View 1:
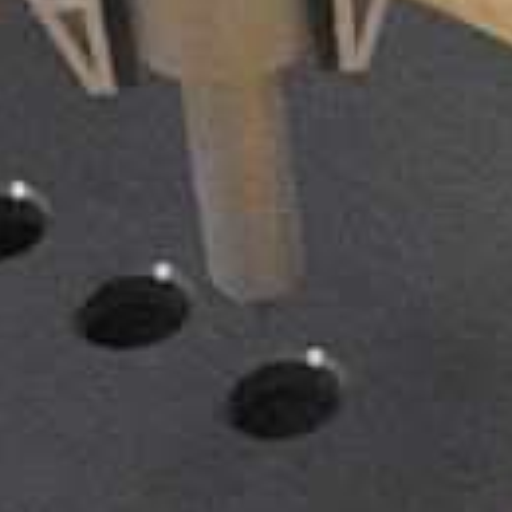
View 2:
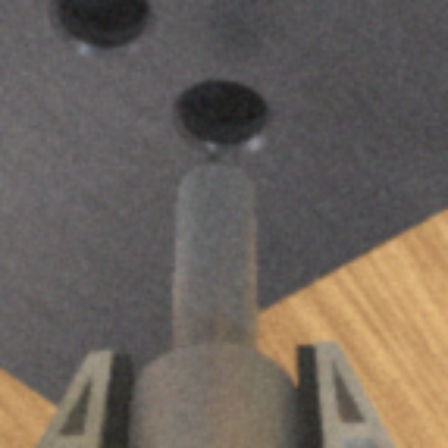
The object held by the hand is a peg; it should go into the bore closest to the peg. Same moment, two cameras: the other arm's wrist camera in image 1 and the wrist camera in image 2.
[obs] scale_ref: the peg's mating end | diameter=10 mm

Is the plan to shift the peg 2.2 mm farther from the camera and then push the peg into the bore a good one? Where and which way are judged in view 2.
No. Tilt the peg's rear end 4° left and 3° farther from the camera, pivoting on its leading end. Then make that move, and guide it straight in.
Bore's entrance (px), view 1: (282, 393)
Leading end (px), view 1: (263, 315)
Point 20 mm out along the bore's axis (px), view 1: (248, 253)
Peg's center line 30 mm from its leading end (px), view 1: (229, 79)
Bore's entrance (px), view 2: (222, 118)
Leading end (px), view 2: (216, 158)
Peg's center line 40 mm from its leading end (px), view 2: (214, 440)
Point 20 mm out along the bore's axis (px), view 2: (212, 233)
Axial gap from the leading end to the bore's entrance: 9.5 mm
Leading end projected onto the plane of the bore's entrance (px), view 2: (220, 107)
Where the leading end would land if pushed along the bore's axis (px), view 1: (279, 380)
